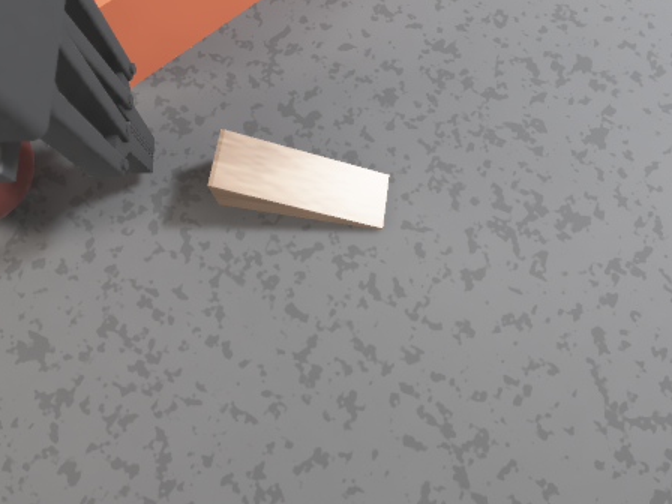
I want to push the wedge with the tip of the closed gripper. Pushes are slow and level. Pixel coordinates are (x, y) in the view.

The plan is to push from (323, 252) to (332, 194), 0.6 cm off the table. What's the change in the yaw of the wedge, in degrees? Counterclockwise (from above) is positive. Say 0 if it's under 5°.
30
